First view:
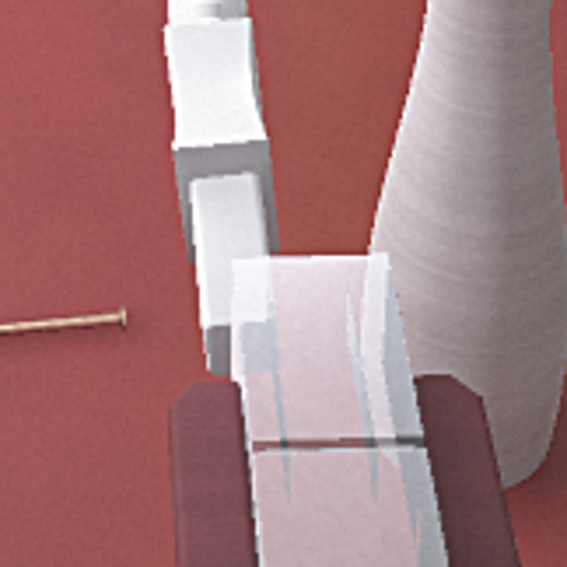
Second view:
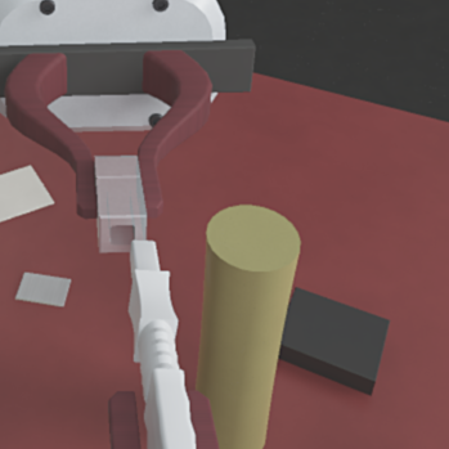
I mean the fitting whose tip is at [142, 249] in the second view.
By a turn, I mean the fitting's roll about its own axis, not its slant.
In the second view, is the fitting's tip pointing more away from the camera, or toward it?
Away

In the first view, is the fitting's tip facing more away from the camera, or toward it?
Toward

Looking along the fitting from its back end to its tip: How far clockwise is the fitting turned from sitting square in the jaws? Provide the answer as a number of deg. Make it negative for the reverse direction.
+5.5

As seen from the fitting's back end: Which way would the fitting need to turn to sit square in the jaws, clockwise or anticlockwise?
Anticlockwise
